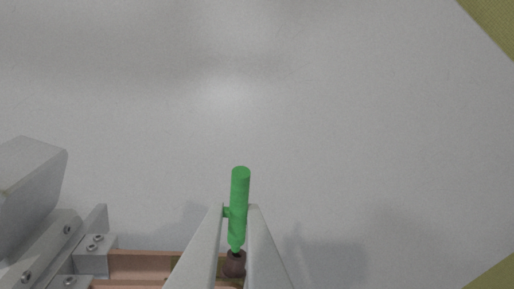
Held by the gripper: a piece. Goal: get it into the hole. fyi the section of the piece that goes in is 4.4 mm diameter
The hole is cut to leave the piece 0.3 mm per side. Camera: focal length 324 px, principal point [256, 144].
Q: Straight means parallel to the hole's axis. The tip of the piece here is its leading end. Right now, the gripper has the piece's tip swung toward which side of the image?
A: Right
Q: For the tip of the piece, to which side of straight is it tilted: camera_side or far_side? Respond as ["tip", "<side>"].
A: ["tip", "far_side"]
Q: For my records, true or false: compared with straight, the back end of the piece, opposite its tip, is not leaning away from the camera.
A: True
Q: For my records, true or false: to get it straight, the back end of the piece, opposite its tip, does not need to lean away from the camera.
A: False
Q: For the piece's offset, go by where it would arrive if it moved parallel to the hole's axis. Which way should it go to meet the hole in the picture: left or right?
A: Right
